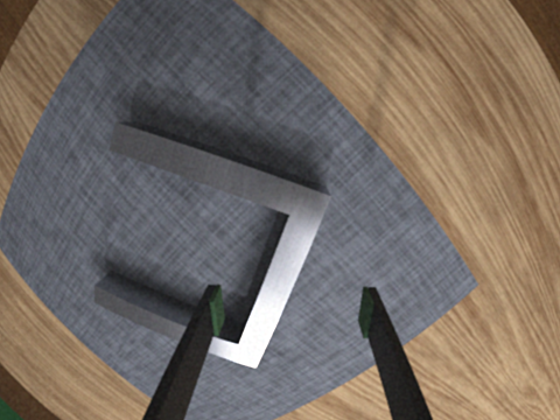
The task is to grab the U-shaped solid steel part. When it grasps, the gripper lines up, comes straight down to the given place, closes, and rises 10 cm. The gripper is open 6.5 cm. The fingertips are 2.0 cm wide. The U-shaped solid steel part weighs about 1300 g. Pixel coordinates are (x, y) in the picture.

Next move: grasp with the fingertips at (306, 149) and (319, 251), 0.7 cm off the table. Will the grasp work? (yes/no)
no
